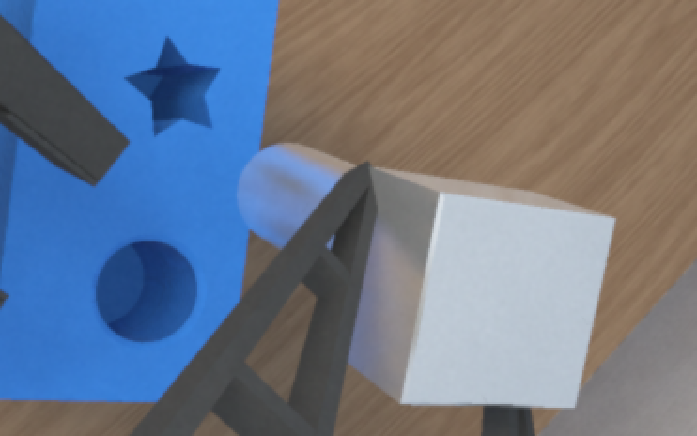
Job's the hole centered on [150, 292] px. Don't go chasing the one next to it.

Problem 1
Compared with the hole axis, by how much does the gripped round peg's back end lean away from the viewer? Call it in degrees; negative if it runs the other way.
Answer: -8
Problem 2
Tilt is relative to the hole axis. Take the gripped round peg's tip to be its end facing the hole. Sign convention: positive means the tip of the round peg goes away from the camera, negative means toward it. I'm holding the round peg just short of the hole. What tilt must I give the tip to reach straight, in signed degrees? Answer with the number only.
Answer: -8
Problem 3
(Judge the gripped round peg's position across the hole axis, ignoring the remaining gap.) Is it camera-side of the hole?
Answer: No.
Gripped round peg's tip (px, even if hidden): (284, 192)
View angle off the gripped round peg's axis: 21°
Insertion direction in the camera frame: [-0.65, -0.10, 0.75]
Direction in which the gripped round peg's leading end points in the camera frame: [-0.52, -0.24, 0.82]
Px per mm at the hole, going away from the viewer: 4.5
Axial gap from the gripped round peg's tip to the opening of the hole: 15 mm
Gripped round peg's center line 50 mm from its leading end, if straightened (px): (415, 199)
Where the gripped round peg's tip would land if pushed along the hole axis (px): (253, 190)
